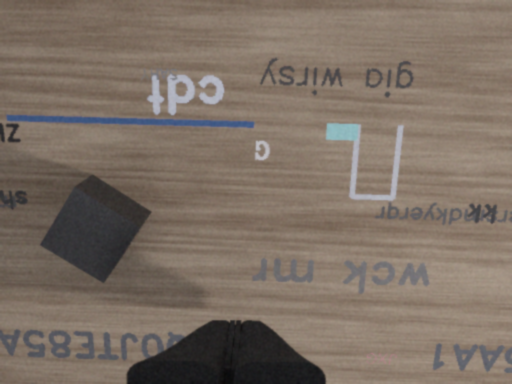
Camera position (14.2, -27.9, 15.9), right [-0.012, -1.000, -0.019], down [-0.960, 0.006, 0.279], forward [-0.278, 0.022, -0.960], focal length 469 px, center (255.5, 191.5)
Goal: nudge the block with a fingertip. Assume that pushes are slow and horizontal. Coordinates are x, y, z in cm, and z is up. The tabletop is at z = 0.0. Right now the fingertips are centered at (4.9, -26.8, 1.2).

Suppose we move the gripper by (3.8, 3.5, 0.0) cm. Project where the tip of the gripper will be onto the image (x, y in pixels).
(128, 229)

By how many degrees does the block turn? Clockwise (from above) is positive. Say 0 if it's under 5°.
-20

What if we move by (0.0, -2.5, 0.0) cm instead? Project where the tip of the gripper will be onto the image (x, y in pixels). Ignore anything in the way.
(306, 329)

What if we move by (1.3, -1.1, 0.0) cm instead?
(267, 297)
